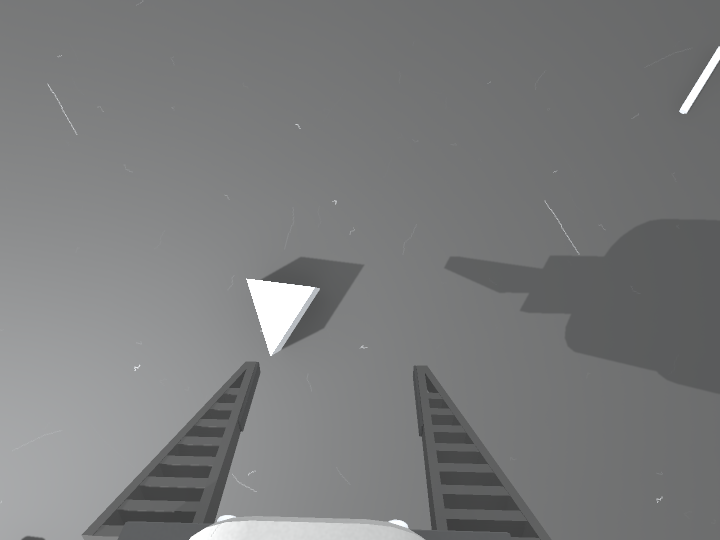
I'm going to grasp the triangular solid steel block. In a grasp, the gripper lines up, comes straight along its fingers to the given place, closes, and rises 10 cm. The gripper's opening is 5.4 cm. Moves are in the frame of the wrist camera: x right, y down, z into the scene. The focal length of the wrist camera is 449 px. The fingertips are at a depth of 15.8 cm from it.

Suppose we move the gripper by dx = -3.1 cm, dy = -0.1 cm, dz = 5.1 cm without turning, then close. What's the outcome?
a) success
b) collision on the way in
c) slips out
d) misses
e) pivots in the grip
d
